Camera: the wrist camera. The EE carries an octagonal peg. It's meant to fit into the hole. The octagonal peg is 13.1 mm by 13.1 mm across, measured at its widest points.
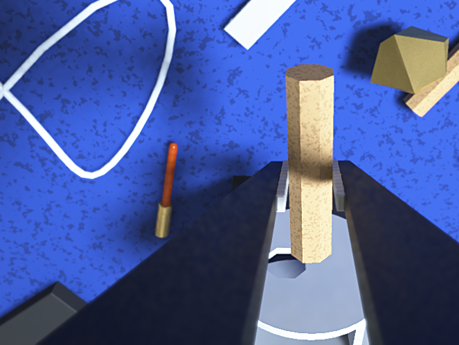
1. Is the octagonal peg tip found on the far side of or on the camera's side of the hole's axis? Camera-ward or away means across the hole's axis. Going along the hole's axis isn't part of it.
Camera's side

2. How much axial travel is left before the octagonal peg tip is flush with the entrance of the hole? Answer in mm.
17.6 mm

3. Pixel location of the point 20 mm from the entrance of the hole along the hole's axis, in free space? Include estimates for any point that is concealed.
(290, 218)

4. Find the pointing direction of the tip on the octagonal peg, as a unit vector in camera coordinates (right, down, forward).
[0.00, 0.92, 0.40]

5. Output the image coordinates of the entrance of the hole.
(285, 262)

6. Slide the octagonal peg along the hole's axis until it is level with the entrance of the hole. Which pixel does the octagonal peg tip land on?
(306, 288)

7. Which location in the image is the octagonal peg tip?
(311, 248)

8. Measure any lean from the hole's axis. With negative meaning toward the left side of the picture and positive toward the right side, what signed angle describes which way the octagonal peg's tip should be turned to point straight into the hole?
-6°

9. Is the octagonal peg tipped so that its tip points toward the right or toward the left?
Its tip points toward the right.
